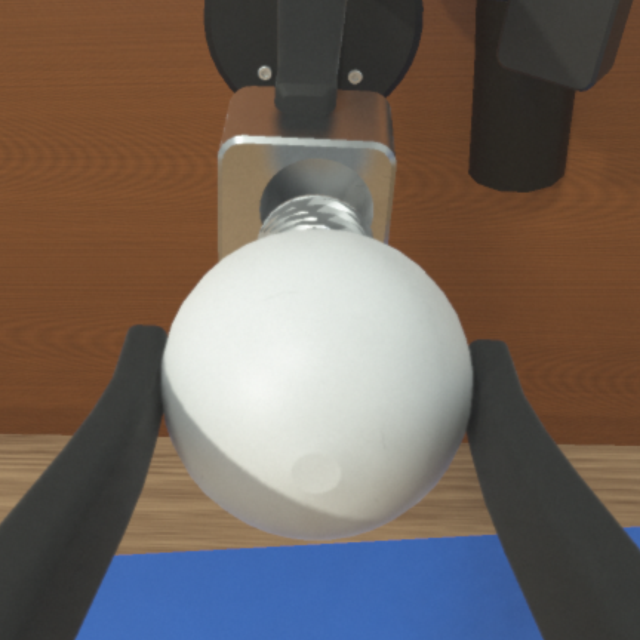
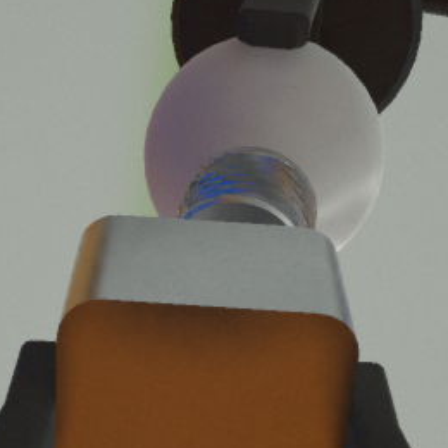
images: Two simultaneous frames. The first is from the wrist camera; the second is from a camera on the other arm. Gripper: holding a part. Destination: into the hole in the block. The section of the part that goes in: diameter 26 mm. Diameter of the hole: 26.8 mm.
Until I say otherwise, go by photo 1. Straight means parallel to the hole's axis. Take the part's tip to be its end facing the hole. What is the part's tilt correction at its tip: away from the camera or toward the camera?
The tip needs 7° toward the camera.

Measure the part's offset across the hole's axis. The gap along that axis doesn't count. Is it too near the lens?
Yes

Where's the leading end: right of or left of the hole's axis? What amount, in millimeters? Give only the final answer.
0.0 mm

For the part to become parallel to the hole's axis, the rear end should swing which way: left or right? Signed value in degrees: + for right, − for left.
-1
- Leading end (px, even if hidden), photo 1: [314, 248]
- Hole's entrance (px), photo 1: [316, 211]
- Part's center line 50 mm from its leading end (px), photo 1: [315, 363]
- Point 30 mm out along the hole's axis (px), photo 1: [313, 279]
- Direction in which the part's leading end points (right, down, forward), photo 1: [0.04, -0.52, 0.85]
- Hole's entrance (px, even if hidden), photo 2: [217, 323]
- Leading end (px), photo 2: [235, 266]
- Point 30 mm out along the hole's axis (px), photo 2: [216, 249]
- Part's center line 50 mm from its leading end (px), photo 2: [260, 168]
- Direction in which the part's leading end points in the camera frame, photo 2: [-0.15, 0.50, -0.85]
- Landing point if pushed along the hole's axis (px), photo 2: [238, 325]
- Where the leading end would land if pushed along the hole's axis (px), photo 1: [316, 198]

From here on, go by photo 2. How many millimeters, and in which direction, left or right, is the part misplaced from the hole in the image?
3.3 mm, right
